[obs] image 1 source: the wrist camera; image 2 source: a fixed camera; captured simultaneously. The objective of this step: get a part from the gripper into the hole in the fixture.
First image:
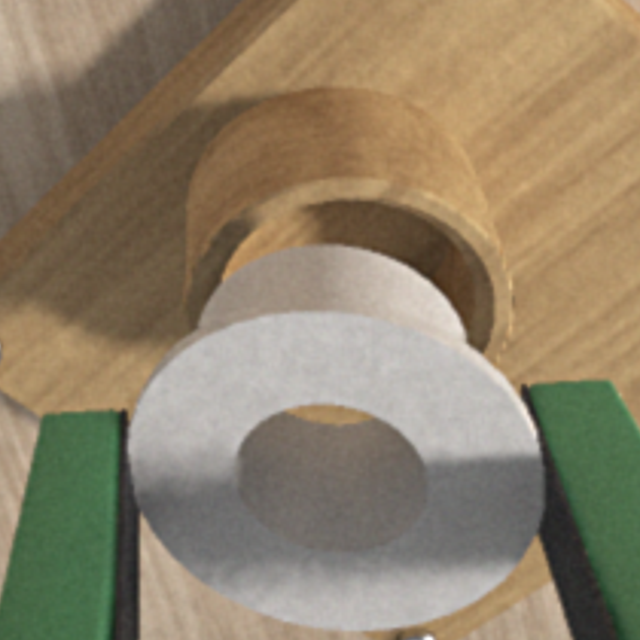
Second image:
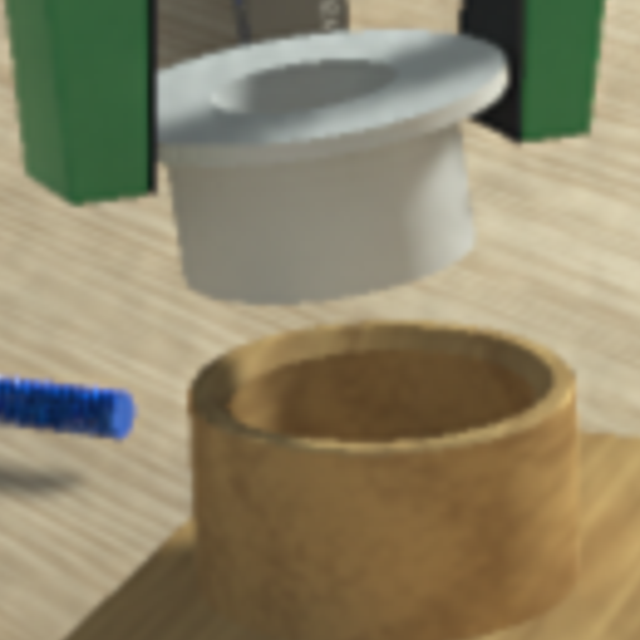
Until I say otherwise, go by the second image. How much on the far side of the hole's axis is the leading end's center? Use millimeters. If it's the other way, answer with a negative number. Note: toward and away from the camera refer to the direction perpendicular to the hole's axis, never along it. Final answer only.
3.2
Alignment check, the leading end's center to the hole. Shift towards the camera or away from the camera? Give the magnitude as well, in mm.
Towards, 3.2 mm
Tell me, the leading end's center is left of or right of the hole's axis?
Left
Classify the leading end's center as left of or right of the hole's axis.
Left
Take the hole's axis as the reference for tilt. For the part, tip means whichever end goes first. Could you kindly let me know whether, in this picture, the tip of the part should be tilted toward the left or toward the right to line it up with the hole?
The tip should be tilted toward the left.
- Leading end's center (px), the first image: (330, 357)
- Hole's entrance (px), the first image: (347, 314)
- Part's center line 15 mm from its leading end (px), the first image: (329, 458)
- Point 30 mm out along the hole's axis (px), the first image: (378, 520)
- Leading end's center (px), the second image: (329, 255)
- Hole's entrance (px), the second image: (381, 381)
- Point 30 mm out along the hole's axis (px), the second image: (372, 95)
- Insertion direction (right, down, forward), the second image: [0.03, 0.96, 0.28]
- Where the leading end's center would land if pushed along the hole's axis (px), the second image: (333, 372)
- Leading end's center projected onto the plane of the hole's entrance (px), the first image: (320, 282)
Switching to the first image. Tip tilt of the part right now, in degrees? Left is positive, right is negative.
-5°
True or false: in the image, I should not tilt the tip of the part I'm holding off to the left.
False
